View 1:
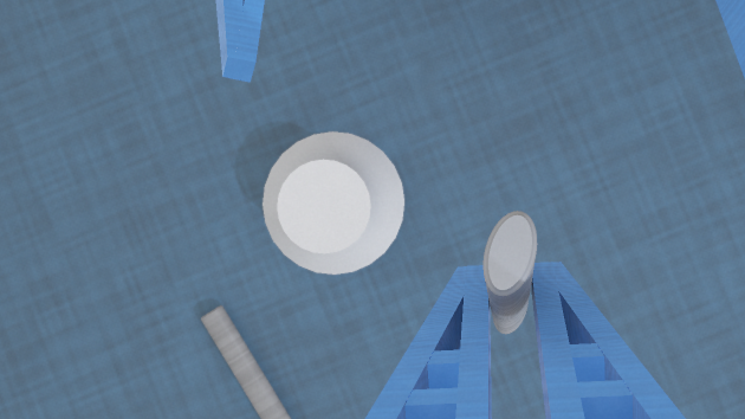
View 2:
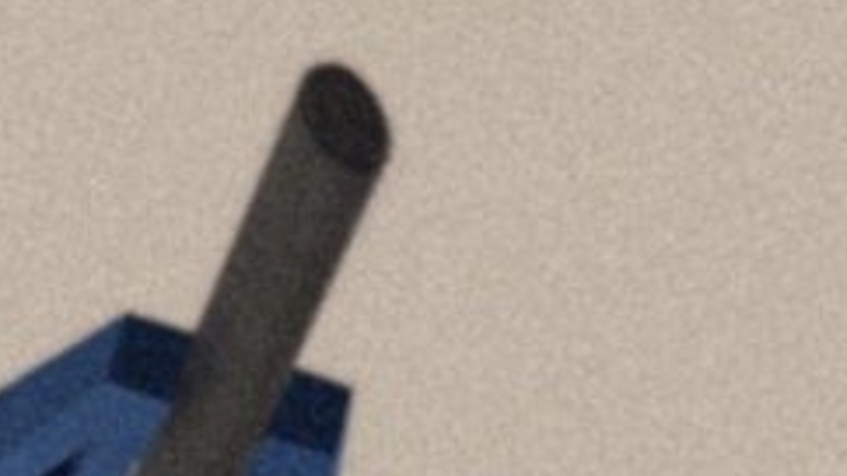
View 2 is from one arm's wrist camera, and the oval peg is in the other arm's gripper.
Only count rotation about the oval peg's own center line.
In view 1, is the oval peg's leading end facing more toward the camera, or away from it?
away
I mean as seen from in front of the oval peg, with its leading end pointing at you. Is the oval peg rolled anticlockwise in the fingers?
yes
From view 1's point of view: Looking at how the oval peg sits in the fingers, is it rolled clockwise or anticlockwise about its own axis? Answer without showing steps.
clockwise
